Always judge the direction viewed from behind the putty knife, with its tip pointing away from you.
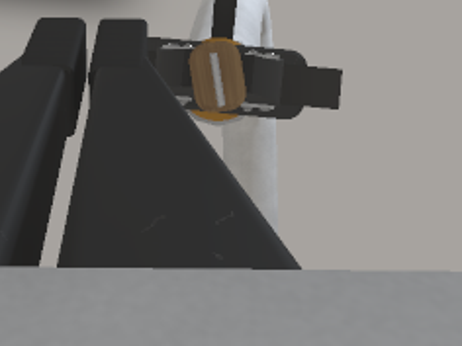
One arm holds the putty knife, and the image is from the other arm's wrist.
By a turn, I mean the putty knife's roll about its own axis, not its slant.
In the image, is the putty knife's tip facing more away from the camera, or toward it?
Toward
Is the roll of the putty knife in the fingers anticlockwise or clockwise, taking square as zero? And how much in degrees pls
Clockwise, 15°
